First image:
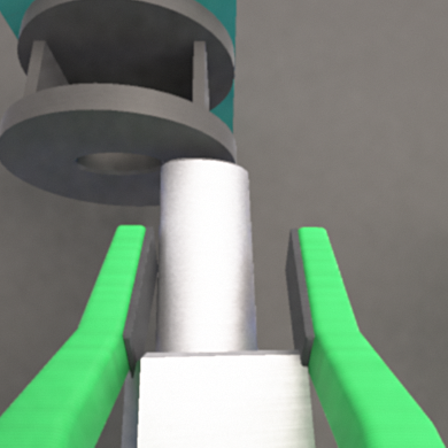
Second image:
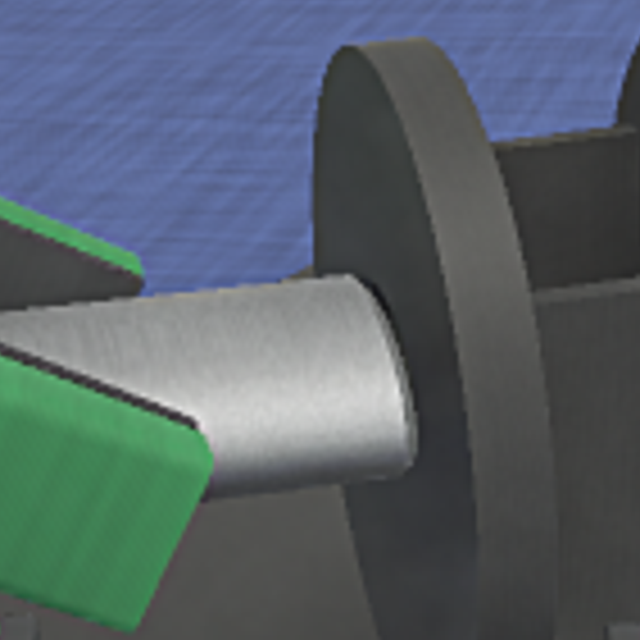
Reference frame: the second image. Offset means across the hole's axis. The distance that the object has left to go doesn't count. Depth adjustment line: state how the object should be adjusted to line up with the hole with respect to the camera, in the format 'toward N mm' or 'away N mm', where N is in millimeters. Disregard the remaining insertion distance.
away 25.2 mm

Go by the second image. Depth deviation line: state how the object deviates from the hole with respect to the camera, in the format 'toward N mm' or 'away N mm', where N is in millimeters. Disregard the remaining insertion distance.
toward 25.2 mm

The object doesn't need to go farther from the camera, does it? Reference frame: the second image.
Yes, it does.

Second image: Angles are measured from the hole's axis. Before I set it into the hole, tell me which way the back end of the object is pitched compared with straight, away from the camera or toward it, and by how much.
Toward the camera by 2°
